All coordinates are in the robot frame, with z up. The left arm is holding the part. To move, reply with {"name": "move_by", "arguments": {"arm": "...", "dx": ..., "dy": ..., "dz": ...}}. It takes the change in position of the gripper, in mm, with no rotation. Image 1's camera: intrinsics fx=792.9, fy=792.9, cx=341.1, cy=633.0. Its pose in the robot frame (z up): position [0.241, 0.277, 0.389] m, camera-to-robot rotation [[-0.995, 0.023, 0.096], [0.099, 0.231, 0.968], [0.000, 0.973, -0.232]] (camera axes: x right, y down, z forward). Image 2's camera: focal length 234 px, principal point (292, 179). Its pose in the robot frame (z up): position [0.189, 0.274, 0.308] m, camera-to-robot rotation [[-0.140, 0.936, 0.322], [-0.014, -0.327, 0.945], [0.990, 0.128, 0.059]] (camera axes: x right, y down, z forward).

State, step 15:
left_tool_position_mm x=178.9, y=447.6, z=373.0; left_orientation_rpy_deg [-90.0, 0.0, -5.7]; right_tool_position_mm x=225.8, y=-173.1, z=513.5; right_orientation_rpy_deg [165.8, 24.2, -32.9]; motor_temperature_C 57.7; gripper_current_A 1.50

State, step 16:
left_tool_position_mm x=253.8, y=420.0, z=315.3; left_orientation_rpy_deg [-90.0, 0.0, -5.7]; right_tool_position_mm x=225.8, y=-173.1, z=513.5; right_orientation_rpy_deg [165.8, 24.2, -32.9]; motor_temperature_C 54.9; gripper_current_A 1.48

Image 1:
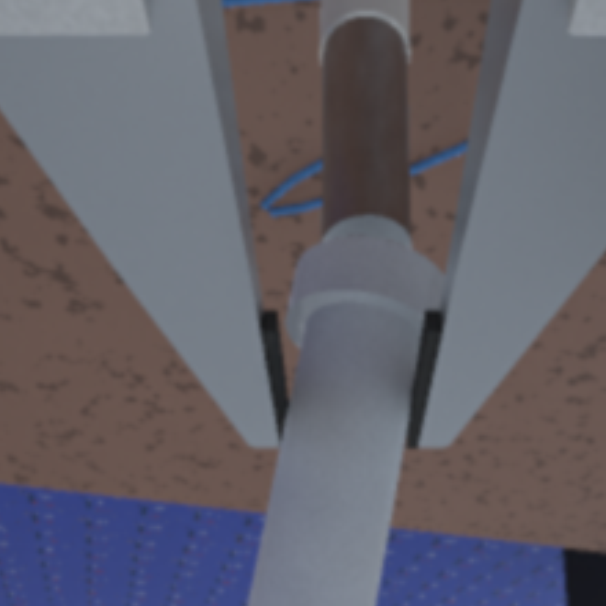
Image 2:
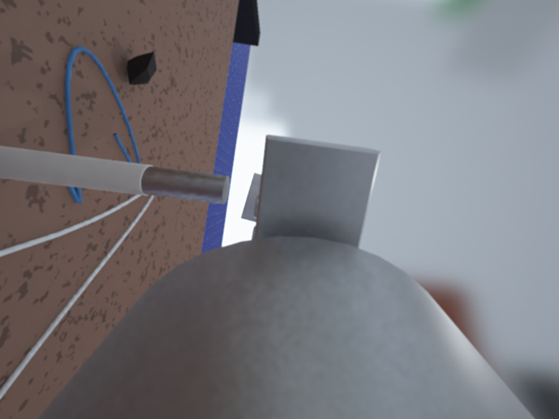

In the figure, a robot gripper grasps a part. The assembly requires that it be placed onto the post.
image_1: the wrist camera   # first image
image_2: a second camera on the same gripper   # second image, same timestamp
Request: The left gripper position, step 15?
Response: x=178.9, y=447.6, z=373.0

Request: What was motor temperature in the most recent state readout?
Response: 54.9 C
